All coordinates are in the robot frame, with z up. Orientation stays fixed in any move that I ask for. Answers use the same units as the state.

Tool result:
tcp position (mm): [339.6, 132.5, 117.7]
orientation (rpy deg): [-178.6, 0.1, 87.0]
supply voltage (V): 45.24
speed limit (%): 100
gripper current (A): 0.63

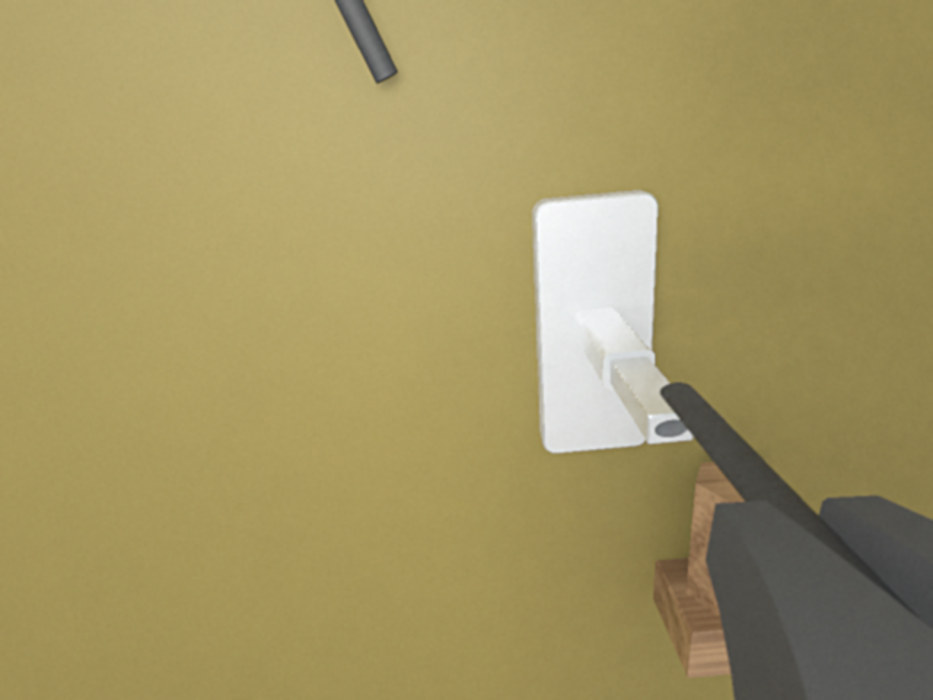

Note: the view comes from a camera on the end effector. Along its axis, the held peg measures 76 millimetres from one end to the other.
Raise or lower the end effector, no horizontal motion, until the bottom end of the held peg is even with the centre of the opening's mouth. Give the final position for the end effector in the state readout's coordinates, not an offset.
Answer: [339.6, 132.5, 116.4]
